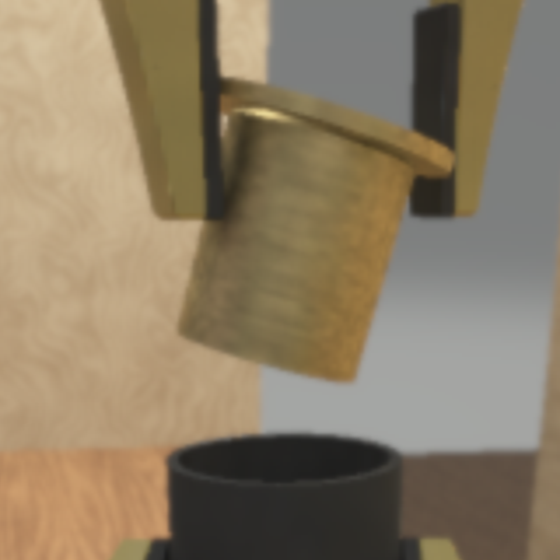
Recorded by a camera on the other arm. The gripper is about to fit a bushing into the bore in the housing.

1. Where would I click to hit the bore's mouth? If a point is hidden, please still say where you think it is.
[284, 456]
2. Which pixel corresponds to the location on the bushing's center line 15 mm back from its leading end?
[297, 237]
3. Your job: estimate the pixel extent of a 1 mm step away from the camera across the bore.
1.7
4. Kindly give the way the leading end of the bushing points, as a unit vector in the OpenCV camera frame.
[-0.28, 0.93, 0.25]
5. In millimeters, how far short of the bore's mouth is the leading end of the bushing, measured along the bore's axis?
12.1 mm
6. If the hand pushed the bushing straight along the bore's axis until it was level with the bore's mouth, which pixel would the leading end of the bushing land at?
[268, 451]
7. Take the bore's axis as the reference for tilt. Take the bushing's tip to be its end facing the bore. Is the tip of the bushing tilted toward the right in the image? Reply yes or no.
no
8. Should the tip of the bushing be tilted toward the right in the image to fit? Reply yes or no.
yes
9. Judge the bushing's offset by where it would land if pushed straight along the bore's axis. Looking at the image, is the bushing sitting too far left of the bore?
Yes
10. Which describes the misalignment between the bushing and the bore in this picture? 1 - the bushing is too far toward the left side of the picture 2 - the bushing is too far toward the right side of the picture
1
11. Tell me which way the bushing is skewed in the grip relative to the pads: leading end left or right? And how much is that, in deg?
16° left
